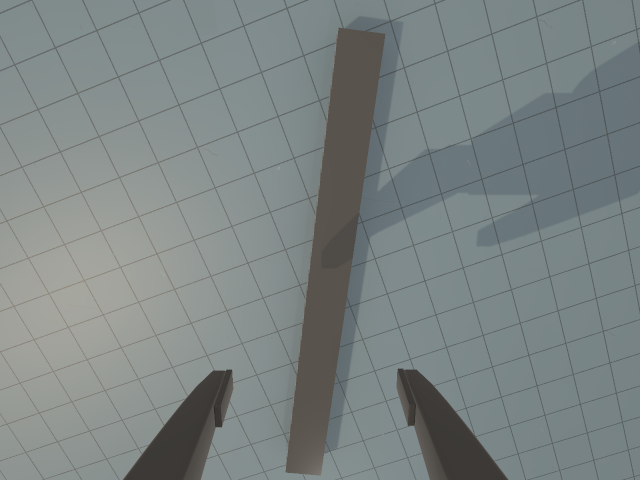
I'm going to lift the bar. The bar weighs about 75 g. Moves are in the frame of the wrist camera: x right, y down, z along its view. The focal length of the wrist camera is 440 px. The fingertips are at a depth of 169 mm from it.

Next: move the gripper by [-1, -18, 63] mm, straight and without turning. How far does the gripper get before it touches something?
All the way

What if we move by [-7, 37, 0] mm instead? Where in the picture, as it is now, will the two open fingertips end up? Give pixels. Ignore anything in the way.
[213, 474] and [377, 472]

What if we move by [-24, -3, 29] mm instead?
[192, 352] and [332, 351]

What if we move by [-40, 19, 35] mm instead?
[162, 396] and [298, 395]

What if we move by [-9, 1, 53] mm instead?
[235, 348] and [360, 348]

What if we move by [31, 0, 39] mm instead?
[314, 353] and [447, 352]

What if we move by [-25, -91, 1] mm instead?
[167, 142] and [330, 142]
